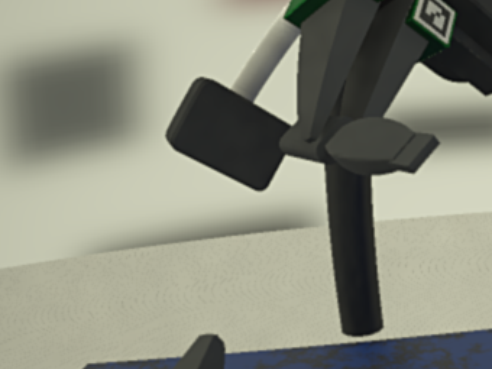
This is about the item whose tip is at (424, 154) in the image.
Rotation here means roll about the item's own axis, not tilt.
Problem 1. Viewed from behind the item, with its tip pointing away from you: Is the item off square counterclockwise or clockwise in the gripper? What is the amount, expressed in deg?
Counterclockwise, 17 deg
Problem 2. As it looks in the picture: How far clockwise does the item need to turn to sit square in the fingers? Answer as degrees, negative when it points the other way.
-17
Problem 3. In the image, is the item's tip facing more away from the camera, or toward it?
Toward
